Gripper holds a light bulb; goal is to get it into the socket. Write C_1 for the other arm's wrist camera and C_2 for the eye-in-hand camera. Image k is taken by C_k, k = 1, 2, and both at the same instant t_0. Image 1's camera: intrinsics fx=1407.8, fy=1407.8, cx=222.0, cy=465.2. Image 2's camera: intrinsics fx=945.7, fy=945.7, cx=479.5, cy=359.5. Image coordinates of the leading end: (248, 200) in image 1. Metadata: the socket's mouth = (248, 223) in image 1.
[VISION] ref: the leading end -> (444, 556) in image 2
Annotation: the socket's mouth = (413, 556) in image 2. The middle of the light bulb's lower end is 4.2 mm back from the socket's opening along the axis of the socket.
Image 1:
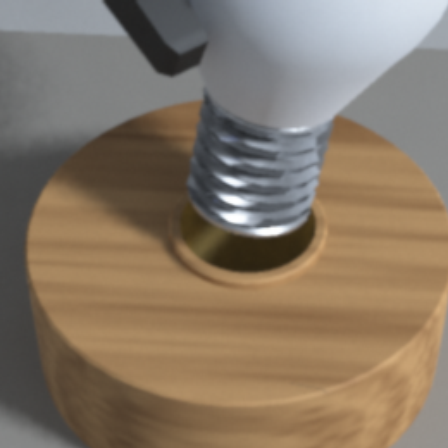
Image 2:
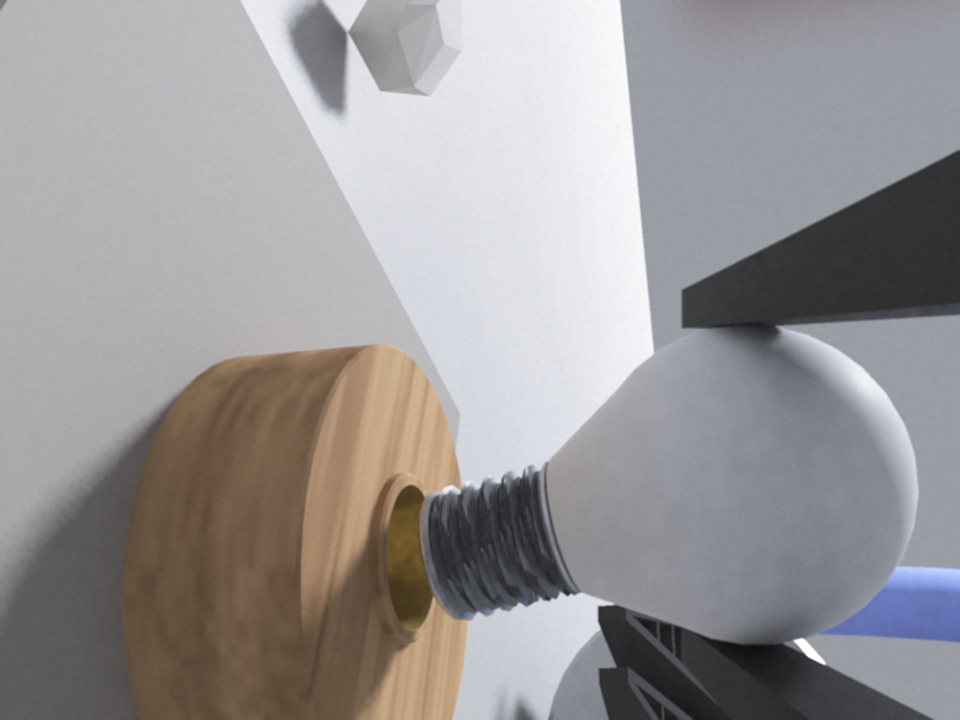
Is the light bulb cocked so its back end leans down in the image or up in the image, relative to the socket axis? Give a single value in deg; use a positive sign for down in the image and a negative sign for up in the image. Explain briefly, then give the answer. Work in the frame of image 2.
Leading end at (444, 556)
50 mm back along its center line: (849, 455)
If it were straight, that would be at (866, 544)
The difference has a component of 89.3 px up in the image
At about 9.03 px/mm, that's 89.3 / 9.03 = 9.9 mm
Its back end leans asin(9.9 / 50) = 11° that way, so its leading end points down in the image
Final answer: -11

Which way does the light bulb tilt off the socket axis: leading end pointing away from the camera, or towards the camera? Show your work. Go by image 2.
If it were straight, the light bulb would be seen about 71° from end-on
It's seen about 69° from end-on
Its back end leans 71 - 69 = 2° towards the camera, so its leading end points away from the camera
Final answer: Away
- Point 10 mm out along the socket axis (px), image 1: (248, 166)
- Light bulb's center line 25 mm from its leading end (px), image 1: (285, 30)
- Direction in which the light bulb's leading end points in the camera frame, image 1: [-0.16, 0.67, 0.72]
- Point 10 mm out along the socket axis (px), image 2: (488, 554)
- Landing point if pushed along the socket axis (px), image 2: (413, 556)
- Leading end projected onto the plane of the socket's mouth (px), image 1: (248, 223)
